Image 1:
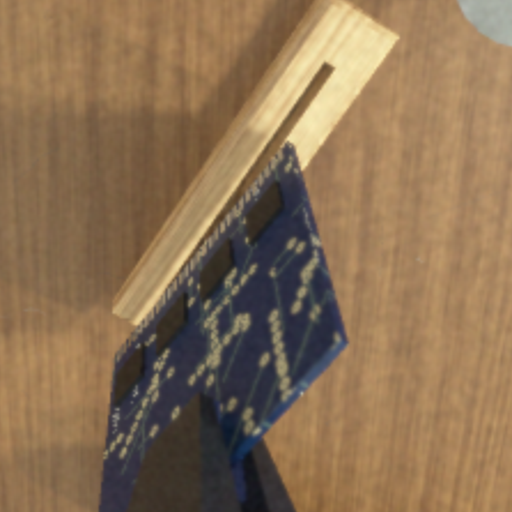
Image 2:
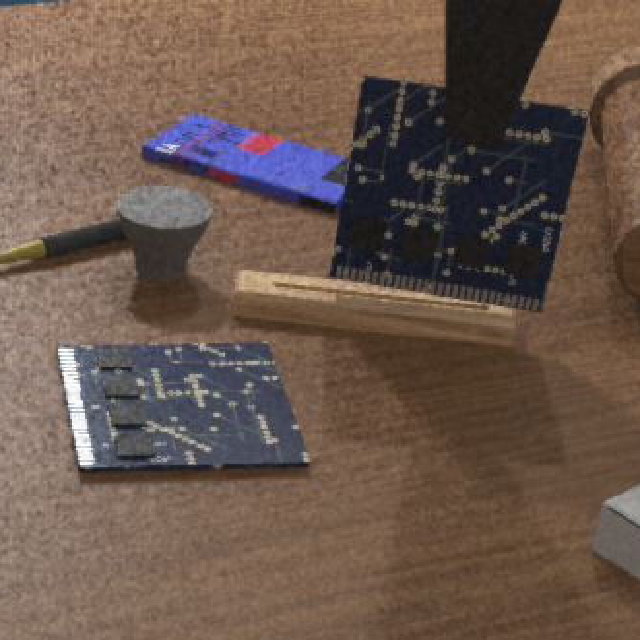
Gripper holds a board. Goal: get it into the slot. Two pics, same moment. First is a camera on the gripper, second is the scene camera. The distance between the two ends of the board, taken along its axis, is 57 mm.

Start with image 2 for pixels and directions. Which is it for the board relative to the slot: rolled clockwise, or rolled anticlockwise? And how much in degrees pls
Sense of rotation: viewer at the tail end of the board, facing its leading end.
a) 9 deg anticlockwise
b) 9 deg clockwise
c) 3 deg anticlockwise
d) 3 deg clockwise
d
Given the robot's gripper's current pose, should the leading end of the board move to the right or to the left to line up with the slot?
left
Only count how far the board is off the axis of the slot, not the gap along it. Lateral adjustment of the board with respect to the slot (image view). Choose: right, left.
Left
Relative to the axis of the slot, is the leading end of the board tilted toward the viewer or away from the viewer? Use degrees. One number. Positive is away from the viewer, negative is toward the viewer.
-3
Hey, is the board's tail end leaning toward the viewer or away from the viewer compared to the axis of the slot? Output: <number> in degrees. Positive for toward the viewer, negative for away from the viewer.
-3
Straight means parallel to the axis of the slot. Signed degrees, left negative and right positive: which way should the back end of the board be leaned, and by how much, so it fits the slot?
-2°
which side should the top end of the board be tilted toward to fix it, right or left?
left
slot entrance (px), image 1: (241, 191)
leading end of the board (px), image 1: (199, 255)
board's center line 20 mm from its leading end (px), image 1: (201, 319)
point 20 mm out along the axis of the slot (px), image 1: (245, 242)
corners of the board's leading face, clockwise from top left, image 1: (284, 143), (291, 148), (123, 354), (117, 350)
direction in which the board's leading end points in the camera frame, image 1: [0.00, -0.42, 0.91]
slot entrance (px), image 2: (380, 296)
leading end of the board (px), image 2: (434, 294)
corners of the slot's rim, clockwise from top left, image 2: (273, 281), (488, 306), (488, 310), (272, 286)
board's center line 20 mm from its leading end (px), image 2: (448, 226)
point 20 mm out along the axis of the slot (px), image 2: (389, 229)
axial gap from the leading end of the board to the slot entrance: 2.7 mm
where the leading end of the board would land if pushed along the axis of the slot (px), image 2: (433, 302)
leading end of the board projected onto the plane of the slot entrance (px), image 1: (199, 248)
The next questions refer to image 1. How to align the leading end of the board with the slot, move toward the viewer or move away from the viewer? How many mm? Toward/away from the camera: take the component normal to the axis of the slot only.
12.0 mm toward
